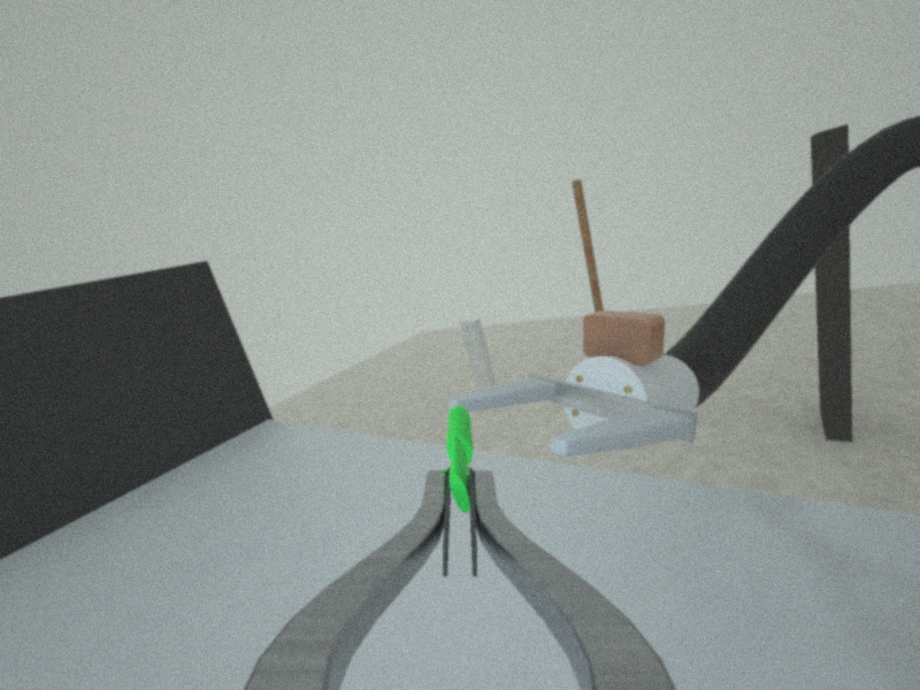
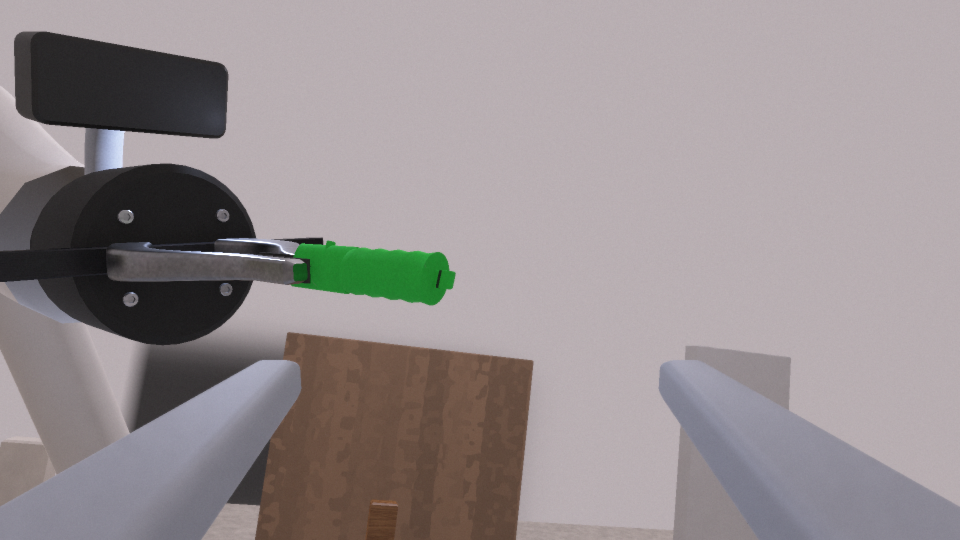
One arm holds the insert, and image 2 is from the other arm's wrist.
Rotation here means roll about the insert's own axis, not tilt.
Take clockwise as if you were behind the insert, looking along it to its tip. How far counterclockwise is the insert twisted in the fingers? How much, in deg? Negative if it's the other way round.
17.9

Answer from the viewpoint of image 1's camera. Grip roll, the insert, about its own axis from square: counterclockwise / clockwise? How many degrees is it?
17.9° counterclockwise

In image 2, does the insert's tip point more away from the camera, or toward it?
toward
